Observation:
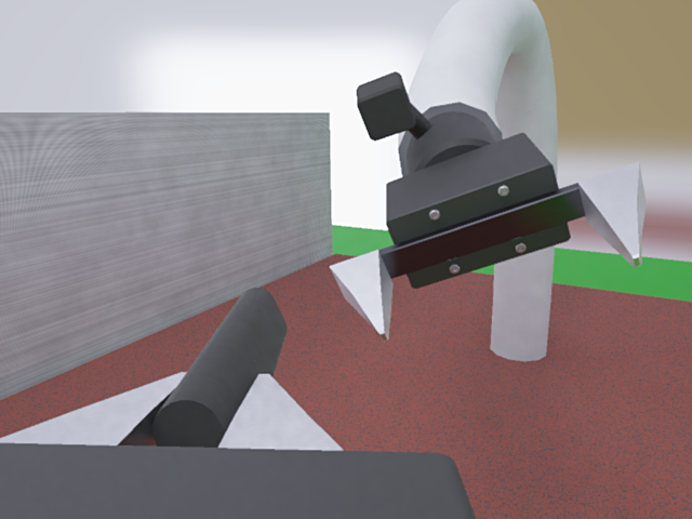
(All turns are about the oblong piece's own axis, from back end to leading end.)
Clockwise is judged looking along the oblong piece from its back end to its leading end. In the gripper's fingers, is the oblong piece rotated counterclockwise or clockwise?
counterclockwise
